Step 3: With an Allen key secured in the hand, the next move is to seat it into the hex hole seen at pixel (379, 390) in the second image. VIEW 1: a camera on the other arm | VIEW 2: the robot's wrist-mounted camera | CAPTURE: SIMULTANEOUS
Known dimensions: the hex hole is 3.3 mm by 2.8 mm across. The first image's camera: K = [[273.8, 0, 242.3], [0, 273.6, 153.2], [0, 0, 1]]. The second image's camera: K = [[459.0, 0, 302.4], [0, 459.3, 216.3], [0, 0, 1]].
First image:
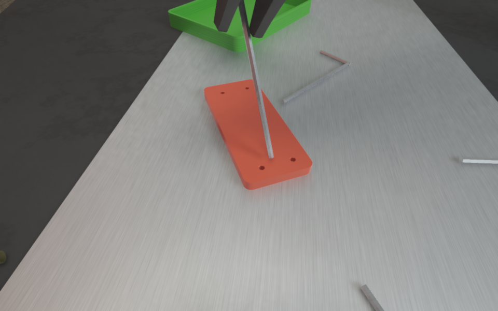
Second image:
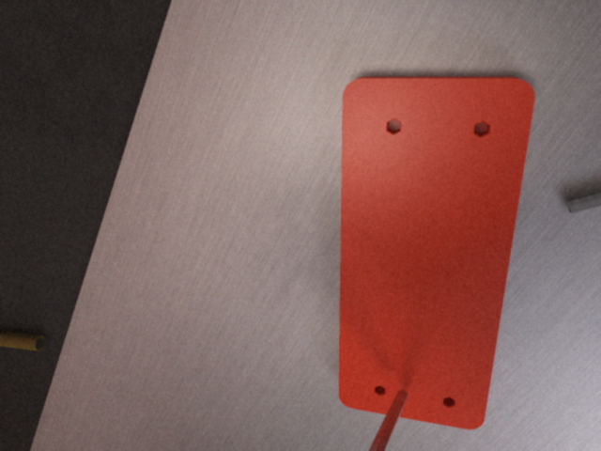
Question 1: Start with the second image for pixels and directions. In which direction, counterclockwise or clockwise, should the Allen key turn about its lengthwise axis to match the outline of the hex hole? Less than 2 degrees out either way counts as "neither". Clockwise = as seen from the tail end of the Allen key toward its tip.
counterclockwise

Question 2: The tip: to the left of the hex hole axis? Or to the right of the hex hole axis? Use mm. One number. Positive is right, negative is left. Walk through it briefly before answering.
Tip at (402, 394), hex hole at (379, 390)
Gap along the axis ≈ 3.0 mm
Pushed straight in, it lands at (403, 386)
Its miss has a component of 23.0 px right
Scale that way ≈ 3.77 px/mm
Offset = 23.0 / 3.77 = 6.1 mm
Final answer: 6.1

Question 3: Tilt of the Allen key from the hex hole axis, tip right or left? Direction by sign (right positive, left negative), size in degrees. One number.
7

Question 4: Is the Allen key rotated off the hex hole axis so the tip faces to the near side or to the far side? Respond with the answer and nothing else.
far side

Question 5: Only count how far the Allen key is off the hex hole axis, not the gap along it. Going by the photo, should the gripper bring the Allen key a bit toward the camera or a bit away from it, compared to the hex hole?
A bit away from the camera, 2.9 mm.

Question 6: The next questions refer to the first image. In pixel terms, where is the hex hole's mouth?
(261, 167)

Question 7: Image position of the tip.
(271, 157)

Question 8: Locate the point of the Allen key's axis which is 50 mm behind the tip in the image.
(252, 61)

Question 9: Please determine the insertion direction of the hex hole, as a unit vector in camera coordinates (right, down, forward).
[-0.01, 0.69, 0.73]

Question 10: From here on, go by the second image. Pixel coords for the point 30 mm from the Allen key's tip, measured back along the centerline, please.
(383, 437)

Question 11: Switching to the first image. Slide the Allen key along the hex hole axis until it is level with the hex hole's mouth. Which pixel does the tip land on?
(270, 161)

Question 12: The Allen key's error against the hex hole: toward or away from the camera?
Away

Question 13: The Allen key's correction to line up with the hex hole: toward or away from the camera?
Toward

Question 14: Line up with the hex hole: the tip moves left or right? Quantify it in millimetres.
left, 4.3 mm

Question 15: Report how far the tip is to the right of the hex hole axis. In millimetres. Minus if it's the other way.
4.3
